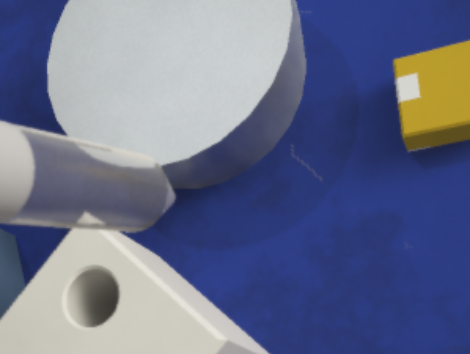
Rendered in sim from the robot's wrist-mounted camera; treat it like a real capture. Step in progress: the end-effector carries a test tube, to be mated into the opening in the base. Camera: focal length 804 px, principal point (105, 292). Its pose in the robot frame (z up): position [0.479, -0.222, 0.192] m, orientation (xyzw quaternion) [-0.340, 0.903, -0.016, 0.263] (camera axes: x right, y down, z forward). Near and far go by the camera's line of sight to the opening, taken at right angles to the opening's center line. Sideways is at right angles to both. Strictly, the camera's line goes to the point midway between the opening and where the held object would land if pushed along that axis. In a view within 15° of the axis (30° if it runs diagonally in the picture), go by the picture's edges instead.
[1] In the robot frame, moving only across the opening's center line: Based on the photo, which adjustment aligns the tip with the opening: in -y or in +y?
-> +y
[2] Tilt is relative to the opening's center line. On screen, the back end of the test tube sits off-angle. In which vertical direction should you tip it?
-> Up
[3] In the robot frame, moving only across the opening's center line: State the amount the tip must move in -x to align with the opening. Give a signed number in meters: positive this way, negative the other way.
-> -0.0171
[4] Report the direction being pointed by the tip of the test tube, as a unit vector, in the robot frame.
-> [0.08, -0.23, -0.97]
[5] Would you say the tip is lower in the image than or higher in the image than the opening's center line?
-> Higher
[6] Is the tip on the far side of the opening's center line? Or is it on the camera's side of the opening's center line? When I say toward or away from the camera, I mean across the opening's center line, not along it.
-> Camera's side
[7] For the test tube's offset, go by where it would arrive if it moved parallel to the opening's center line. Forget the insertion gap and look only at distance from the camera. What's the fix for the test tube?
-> Move it away from the camera.
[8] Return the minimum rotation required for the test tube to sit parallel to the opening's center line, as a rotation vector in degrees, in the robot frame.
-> [14, 5, 0]
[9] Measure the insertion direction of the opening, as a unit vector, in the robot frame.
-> [0.00, 0.00, -1.00]
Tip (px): (167, 197)
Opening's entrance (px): (90, 297)
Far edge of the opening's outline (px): (69, 284)
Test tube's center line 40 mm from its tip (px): (19, 176)
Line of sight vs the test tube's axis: 28.8 deg
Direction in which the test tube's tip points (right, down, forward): [0.54, -0.03, 0.84]
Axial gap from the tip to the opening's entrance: 0.0307 m
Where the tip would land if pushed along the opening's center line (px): (226, 244)
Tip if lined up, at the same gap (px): (11, 263)
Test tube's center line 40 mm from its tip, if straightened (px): (43, 100)
